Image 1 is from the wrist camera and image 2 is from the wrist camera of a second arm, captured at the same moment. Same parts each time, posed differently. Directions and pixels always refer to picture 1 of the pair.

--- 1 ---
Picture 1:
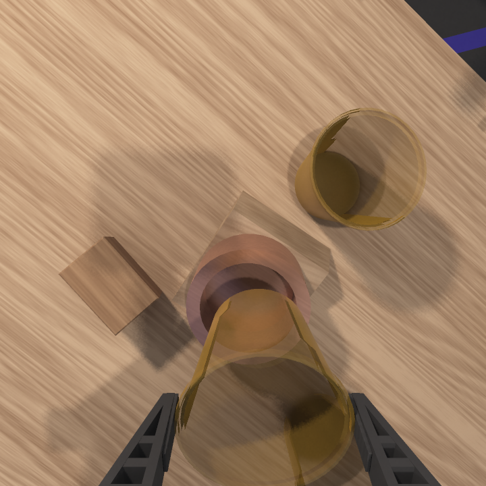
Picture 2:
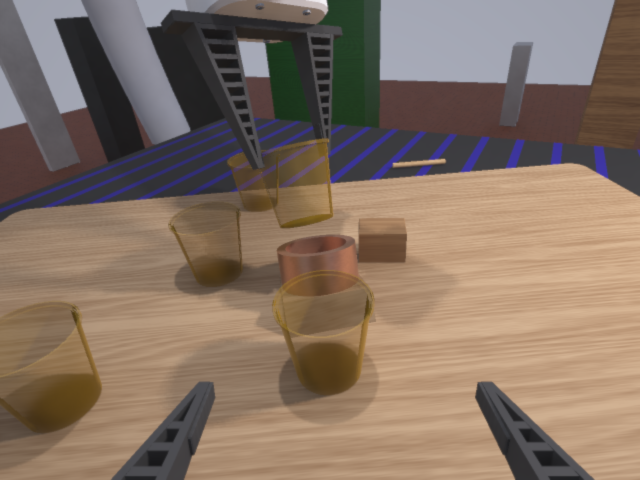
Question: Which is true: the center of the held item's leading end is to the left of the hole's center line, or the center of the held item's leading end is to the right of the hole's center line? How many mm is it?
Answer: 4.4 mm right
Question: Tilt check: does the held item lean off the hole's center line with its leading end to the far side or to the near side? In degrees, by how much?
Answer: 5.6° to the near side
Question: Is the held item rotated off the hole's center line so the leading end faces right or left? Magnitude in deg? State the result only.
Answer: 1.9° left
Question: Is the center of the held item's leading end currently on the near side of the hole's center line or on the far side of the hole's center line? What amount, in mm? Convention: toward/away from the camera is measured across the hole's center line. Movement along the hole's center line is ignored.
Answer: 1.0 mm to the far side
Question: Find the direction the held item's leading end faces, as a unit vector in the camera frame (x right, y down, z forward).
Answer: [0.00, -0.36, 0.93]

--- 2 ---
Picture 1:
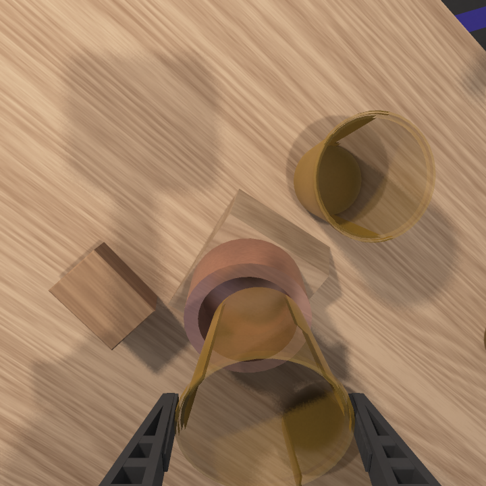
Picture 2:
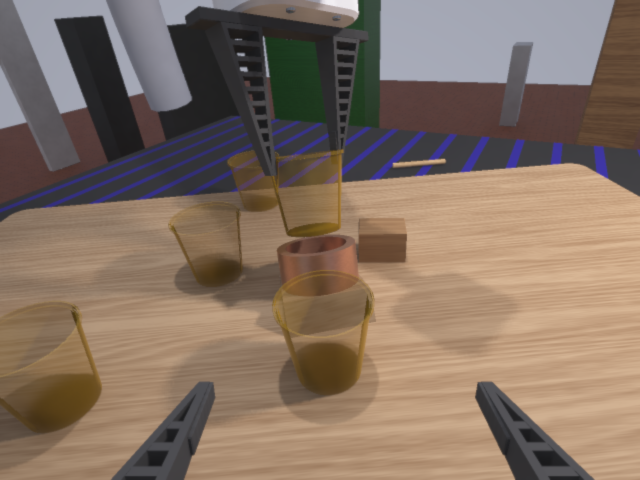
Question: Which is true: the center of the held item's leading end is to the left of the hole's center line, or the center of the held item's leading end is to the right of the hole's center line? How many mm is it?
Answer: 4.1 mm right
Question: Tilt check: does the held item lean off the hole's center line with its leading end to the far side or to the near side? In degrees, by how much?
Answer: 0.1° to the far side
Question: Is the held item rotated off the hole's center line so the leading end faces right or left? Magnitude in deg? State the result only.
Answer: 0.1° left
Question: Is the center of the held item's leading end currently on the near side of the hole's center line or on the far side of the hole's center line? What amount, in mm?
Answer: 4.3 mm to the near side
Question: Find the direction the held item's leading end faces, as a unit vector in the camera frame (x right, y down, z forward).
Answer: [0.00, -0.38, 0.92]

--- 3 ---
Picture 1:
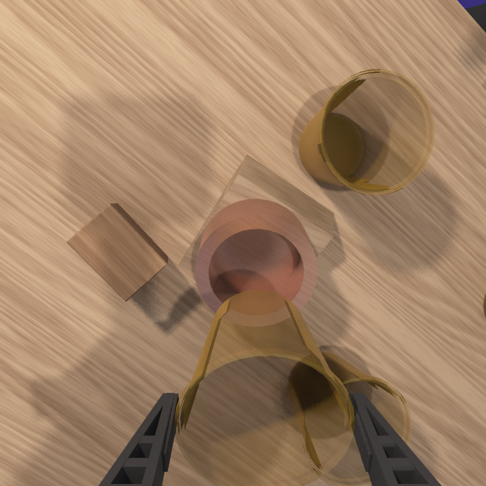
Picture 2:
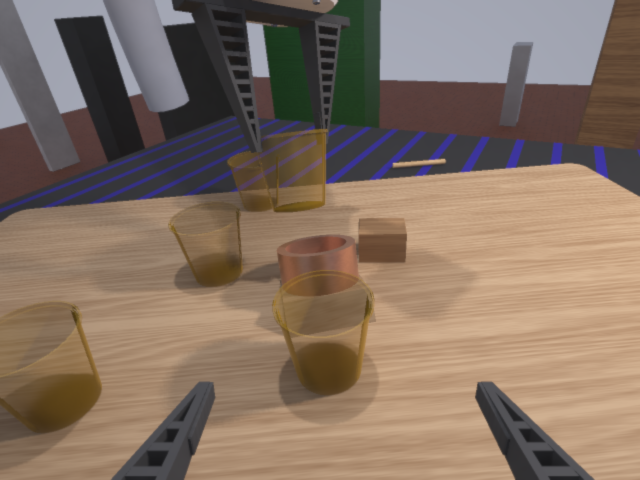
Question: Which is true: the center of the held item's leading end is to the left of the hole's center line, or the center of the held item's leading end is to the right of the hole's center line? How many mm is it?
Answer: 0.9 mm left
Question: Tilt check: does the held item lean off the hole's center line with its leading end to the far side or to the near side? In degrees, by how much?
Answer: 0.5° to the far side
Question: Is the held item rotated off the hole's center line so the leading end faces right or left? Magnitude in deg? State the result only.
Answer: 0.3° left
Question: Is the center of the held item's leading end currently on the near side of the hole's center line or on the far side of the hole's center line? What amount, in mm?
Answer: 12.7 mm to the far side
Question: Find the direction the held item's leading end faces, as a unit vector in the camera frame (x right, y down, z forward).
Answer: [0.00, -0.35, 0.94]

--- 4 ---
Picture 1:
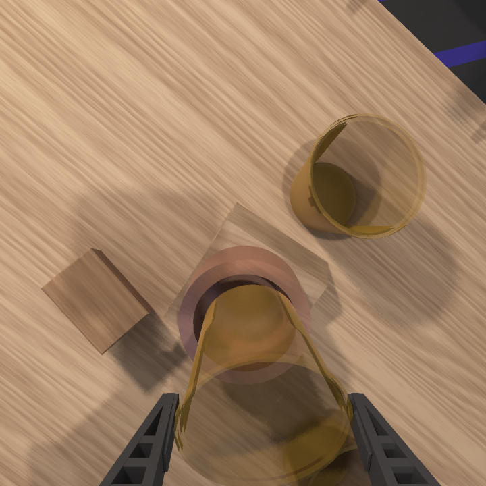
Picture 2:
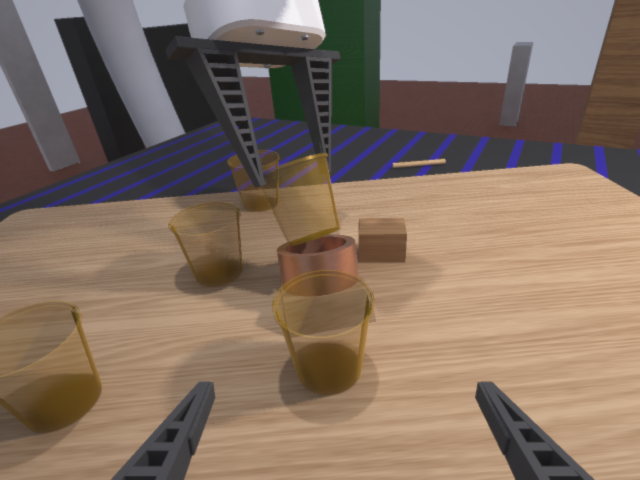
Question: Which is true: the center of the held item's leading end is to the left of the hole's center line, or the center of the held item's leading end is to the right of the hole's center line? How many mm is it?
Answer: 2.3 mm right
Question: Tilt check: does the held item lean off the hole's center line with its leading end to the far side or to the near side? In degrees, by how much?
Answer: 13.1° to the near side
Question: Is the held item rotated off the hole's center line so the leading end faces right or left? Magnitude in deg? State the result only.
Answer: 3.3° left
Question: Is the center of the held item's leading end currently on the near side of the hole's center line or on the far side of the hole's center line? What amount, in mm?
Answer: 2.2 mm to the near side
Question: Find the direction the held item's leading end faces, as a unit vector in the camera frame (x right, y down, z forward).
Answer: [-0.06, -0.41, 0.91]
